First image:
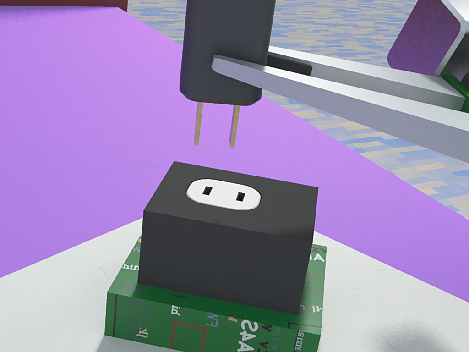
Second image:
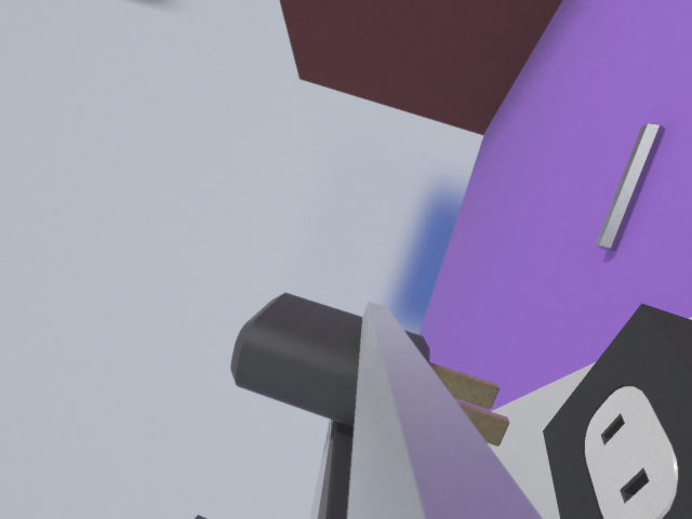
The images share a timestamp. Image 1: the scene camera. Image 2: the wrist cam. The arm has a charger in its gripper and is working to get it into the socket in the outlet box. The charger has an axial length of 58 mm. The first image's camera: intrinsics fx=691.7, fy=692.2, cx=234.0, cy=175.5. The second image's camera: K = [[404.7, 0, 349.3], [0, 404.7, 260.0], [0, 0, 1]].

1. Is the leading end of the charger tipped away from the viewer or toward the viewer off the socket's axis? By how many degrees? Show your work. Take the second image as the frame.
If it were straight, the charger would be seen about 71° from end-on
It's seen about 72° from end-on
Its back end leans 72 - 71 = 1° away from the viewer, so its leading end points toward the viewer
Final answer: toward, 1°
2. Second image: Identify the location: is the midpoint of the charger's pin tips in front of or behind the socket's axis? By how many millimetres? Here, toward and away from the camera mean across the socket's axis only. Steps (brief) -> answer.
The second image: leading end at (499, 413), socket at (622, 455)
The first image: leading end at (214, 143), socket at (224, 193)
Let g be the gap along the axis, d the offset away from the second image's camera, and s the offset downward in the second image
s ≈ 0.8 mm
In the second image it looks 22.6 mm out along the axis: 0.84 g + 0.54 d = 22.6
In the first image it looks 17.1 mm out along the axis: 0.9 g - 0.26 d - 0.35 s = 17.1
Solving: g = 21.7 mm, d = 8.1 mm
Final answer: behind, 8.1 mm
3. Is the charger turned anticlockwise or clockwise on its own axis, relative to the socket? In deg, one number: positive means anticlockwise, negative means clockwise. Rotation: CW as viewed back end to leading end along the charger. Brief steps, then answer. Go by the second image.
Across its leading end, its midline runs from (494, 425) to (504, 402)
Matched to the socket, that would run from (494, 423) to (505, 404)
So it's rolled about 14° anticlockwise
Final answer: 14
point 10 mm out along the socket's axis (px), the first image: (227, 169)
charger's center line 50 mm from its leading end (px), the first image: (230, 4)
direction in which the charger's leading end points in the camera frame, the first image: [-0.12, 0.88, 0.45]
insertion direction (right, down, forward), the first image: [-0.13, 0.90, 0.41]
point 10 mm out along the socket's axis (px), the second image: (571, 436)
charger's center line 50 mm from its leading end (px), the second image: (287, 343)
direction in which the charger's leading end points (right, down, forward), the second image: [0.95, 0.29, -0.12]
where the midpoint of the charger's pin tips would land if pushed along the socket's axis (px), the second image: (598, 450)
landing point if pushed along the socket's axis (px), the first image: (207, 197)
